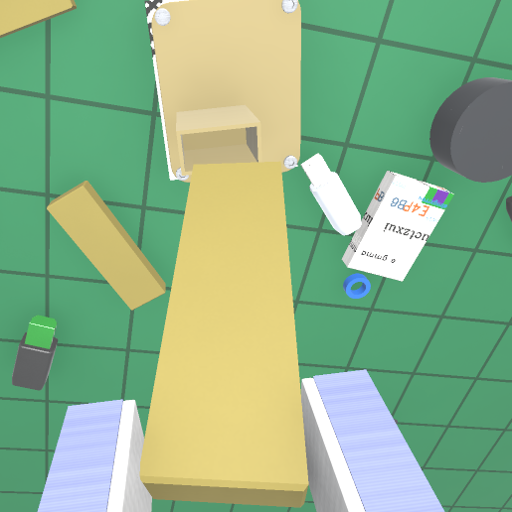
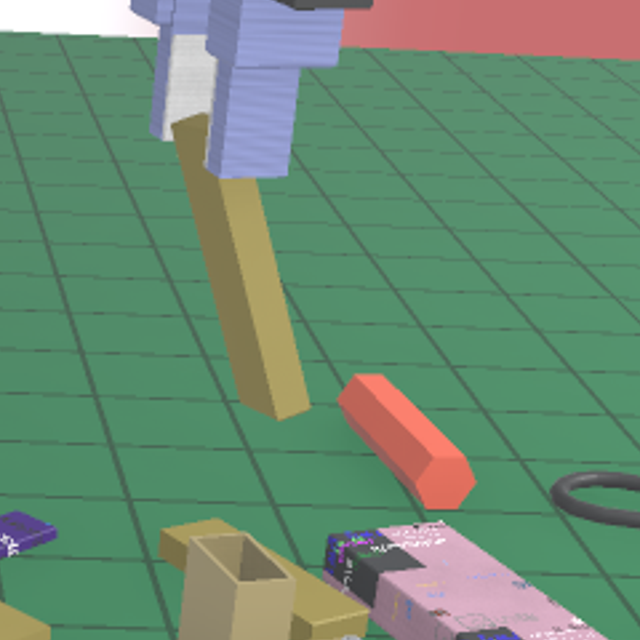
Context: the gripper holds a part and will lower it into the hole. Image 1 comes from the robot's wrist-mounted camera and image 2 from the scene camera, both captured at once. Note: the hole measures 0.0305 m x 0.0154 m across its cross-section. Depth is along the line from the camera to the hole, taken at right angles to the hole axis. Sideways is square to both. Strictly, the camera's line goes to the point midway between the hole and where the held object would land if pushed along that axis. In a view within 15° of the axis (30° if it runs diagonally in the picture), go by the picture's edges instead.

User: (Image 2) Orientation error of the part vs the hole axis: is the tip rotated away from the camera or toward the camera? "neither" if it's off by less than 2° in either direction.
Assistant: neither
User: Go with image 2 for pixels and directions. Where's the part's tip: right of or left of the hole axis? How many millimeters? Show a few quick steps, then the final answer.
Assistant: Tip at [275, 407], hole at [242, 557]
Gap along the axis ≈ 46.6 mm
Pushed straight in, it lands at [256, 558]
Its miss has a component of 14.6 px right
Scale that way ≈ 3.5 px/mm
Offset = 14.6 / 3.5 = 4.2 mm
Answer: right, 4.2 mm
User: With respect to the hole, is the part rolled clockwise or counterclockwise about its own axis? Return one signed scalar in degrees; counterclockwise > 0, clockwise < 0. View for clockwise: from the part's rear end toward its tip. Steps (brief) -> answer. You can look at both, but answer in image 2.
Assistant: Across its tip, its midline runs from [261, 413] to [289, 402]
Matched to the hole, that would run from [261, 413] to [289, 402]
So it's rolled about 0°
Answer: 0
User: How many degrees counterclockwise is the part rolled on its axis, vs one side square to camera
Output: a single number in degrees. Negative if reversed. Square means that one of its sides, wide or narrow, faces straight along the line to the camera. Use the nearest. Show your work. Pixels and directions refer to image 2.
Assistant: Across its tip, its midline runs from [261, 413] to [289, 402]
Square to the camera, that would run from [260, 411] to [290, 404]
So it's rolled about 21° counterclockwise
Answer: +21
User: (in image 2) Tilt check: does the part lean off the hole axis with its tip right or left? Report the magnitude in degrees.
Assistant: right, 20°
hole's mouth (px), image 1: [220, 149]
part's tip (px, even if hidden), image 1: [237, 175]
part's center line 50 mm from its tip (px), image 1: [231, 314]
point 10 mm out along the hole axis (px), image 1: [222, 156]
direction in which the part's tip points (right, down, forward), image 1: [0.07, -0.69, 0.72]
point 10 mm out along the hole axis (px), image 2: [245, 526]
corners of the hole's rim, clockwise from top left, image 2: [196, 538], [244, 534], [289, 577], [239, 582]
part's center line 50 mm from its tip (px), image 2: [234, 239]
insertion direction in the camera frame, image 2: [-0.05, 0.92, 0.39]
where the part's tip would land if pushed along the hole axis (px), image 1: [222, 139]
